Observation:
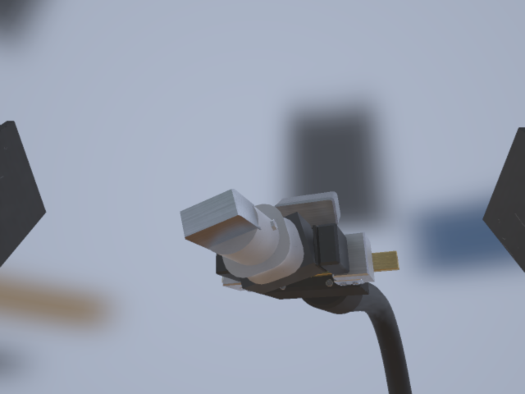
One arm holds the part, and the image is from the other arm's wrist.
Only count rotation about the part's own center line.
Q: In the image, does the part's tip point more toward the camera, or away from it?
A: Toward
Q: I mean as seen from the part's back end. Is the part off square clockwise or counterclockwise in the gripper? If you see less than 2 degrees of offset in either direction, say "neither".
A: Clockwise
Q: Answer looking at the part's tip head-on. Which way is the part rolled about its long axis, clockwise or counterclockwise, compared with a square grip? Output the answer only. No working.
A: Counterclockwise
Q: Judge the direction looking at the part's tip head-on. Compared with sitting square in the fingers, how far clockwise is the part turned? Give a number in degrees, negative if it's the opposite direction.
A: -15
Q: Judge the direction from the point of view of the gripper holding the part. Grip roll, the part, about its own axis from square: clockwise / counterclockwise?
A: Clockwise
